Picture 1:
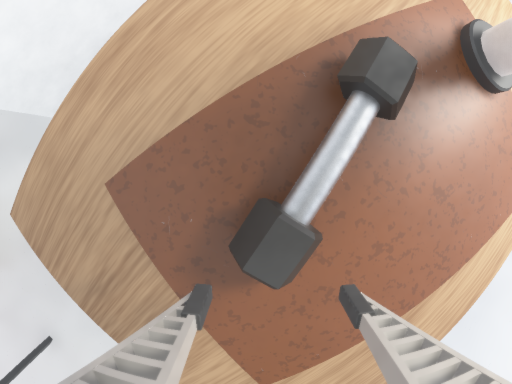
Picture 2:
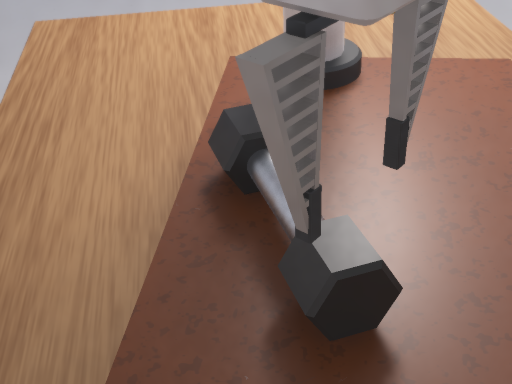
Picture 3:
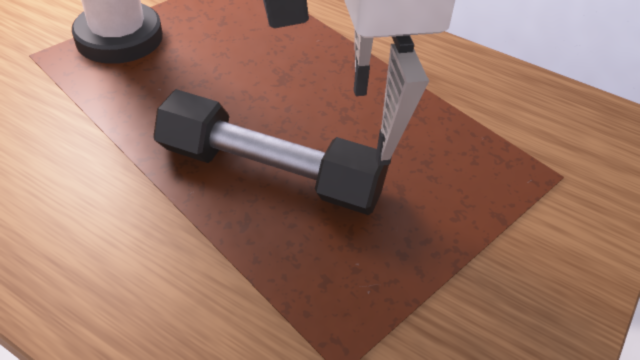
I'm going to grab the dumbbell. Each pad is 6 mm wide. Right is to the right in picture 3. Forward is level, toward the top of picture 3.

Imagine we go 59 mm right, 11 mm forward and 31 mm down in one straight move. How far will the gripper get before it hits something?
All the way
